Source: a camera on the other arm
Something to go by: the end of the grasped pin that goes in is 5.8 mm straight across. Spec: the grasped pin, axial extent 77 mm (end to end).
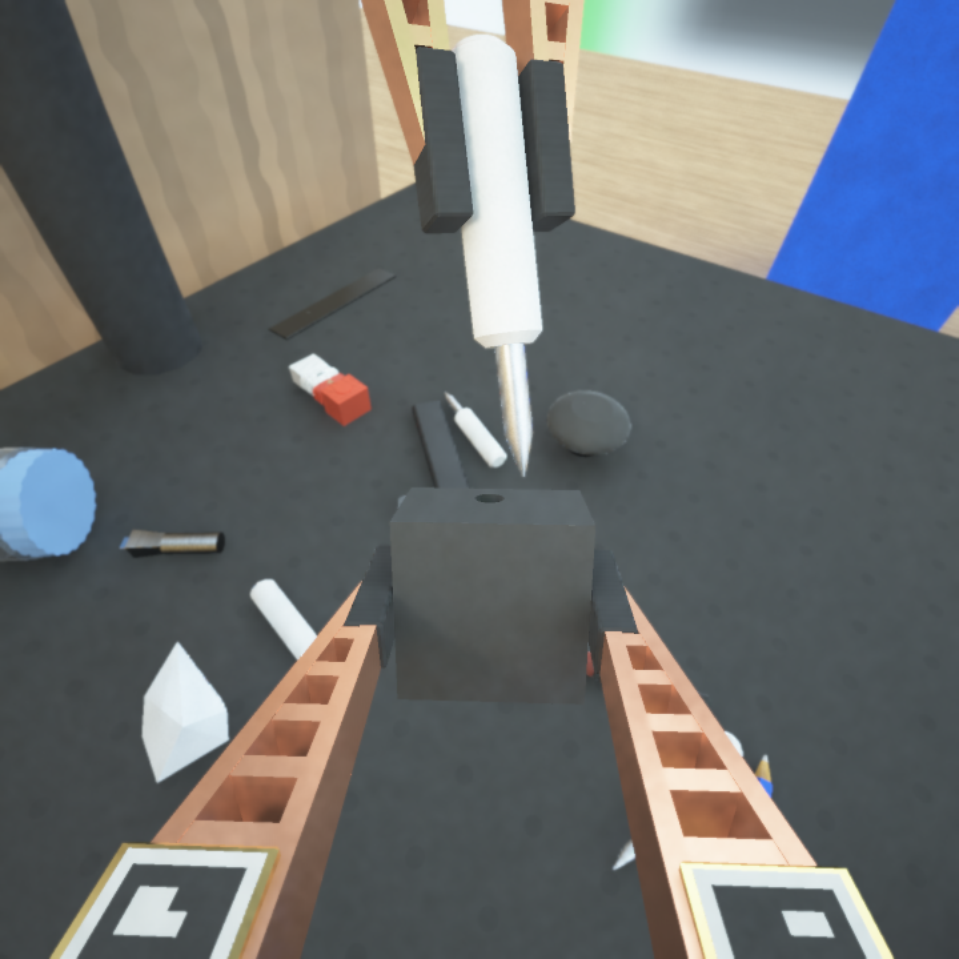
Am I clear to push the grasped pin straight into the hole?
No. Swing the grasped pin's rear end 7° right and 5° to the near side, pivoting on its leading end. Shift the grasped pin 6.9 mm left and 1.9 mm to the far side. Then slide it straight in.

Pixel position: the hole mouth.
(489, 498)

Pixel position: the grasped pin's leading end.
(523, 476)

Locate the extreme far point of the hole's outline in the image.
(490, 493)

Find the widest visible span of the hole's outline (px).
29

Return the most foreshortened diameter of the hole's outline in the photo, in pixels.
9

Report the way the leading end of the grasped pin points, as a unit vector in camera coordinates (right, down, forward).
[0.12, 0.98, 0.17]

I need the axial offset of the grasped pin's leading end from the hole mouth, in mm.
5.3

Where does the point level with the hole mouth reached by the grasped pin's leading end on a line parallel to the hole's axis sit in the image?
(522, 501)

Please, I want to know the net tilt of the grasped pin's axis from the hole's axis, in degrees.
9
